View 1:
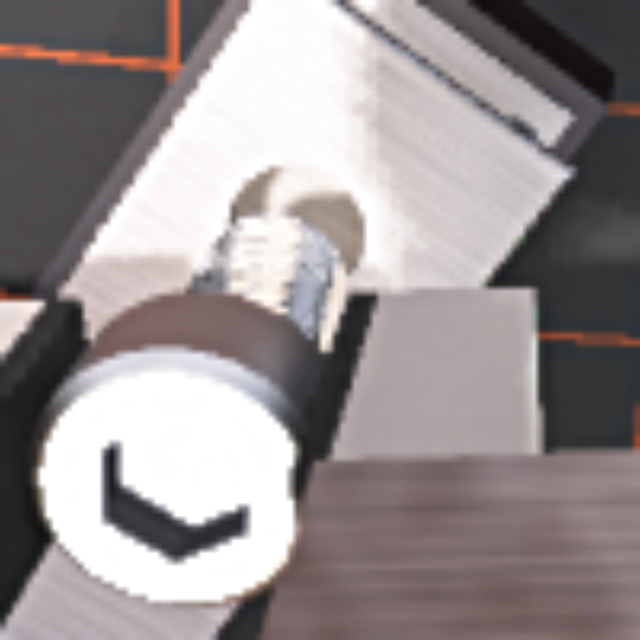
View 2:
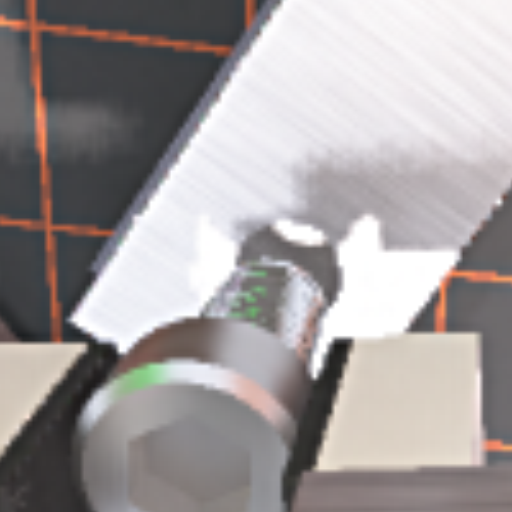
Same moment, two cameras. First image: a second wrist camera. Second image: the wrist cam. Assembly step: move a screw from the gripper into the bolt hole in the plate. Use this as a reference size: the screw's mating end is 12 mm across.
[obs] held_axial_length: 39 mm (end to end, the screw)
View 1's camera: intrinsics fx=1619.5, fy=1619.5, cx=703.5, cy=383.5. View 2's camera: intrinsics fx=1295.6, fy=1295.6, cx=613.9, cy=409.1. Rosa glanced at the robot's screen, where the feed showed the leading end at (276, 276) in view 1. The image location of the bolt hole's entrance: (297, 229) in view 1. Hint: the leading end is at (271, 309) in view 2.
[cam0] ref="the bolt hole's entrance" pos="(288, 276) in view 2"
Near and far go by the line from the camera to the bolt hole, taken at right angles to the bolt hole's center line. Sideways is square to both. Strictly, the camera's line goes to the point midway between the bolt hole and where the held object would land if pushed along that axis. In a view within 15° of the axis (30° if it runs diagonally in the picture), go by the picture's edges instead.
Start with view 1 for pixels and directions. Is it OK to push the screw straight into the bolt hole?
Yes. It's lined up and straight, so slide it straight in.
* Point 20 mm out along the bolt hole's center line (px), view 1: (259, 312)
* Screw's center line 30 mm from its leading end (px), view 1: (204, 430)
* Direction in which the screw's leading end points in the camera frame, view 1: [-0.08, -0.41, 0.91]
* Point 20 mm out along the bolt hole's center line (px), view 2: (257, 338)
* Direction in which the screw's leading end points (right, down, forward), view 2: [-0.08, -0.41, 0.91]
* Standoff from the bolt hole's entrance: 12 mm
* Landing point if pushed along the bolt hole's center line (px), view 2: (288, 275)
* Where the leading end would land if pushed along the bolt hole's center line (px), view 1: (297, 230)

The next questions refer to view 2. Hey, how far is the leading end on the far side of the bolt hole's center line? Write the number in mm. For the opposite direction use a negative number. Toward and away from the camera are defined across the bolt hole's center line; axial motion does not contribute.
0
